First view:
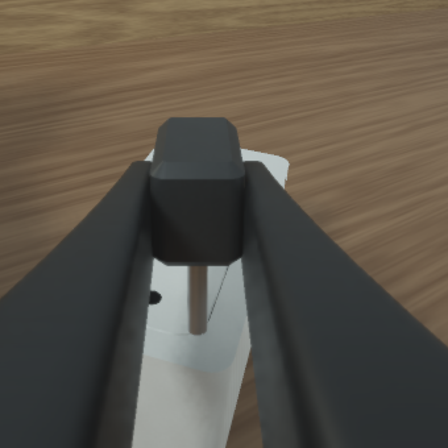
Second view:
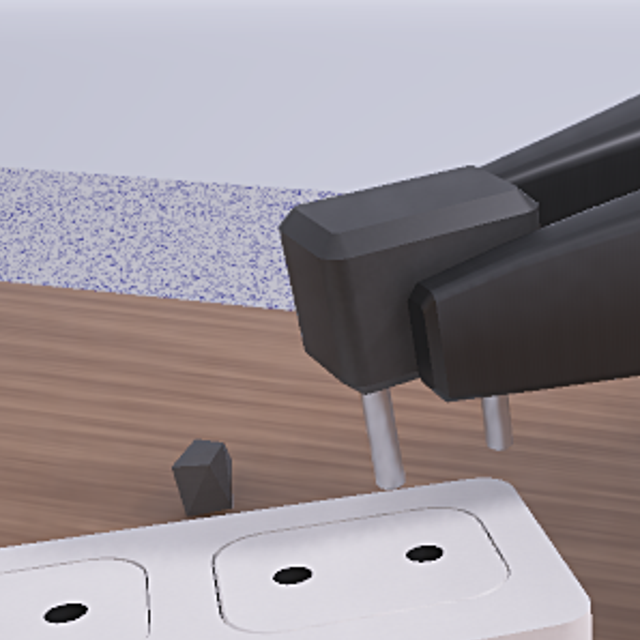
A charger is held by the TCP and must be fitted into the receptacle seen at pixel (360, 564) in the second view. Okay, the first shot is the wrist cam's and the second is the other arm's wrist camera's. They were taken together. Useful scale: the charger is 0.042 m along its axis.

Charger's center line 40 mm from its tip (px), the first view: (197, 145)

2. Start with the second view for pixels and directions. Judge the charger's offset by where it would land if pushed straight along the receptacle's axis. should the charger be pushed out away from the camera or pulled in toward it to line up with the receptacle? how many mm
pulled in toward the camera, 15.8 mm

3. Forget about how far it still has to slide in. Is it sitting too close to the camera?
No
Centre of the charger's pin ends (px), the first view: (197, 304)
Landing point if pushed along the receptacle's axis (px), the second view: (451, 510)
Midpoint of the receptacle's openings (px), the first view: (162, 275)

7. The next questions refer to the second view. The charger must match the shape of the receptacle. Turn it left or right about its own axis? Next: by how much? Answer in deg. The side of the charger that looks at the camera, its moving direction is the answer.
Left, 15 deg

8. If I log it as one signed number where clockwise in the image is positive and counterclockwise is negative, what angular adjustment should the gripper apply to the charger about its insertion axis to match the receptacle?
15°
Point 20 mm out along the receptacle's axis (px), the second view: (342, 435)
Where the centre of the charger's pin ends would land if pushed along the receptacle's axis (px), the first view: (194, 329)
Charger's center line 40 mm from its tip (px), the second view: (409, 210)
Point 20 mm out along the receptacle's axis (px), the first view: (167, 212)

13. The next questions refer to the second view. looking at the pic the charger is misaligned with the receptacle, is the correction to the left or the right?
to the left

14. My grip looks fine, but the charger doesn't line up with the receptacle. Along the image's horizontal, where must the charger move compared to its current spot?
To the left of it.

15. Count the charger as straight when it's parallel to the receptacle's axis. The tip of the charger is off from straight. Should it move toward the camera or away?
toward

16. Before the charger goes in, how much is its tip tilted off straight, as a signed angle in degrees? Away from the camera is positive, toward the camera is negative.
+7°
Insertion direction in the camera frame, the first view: [-0.09, 0.91, 0.40]
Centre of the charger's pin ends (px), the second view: (447, 464)

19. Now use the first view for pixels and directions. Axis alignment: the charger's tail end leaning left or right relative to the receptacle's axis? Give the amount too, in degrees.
Left, 5 deg

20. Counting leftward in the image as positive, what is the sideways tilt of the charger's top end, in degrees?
5°
